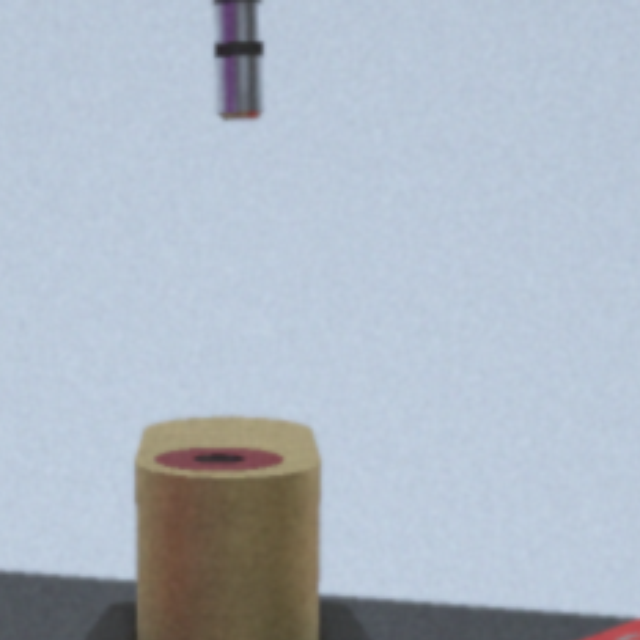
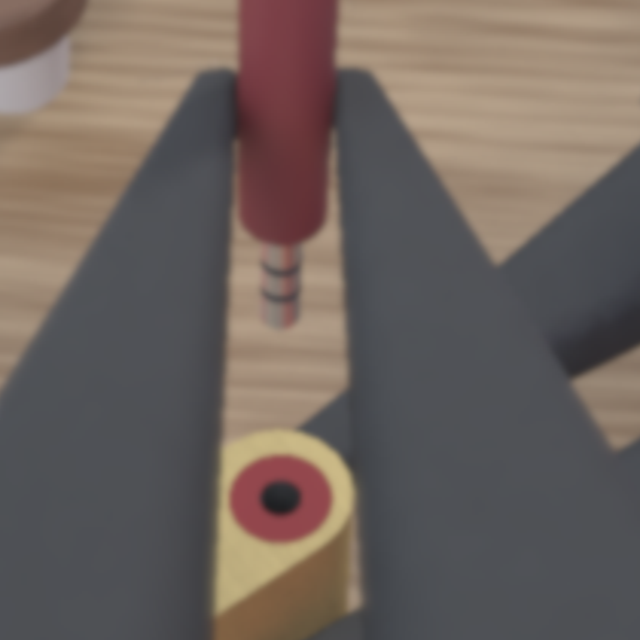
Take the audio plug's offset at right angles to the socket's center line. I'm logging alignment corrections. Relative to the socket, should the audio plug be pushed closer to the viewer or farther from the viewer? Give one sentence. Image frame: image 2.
It should be pushed closer to the viewer.

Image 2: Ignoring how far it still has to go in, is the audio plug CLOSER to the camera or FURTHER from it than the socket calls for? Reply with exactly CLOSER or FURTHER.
FURTHER
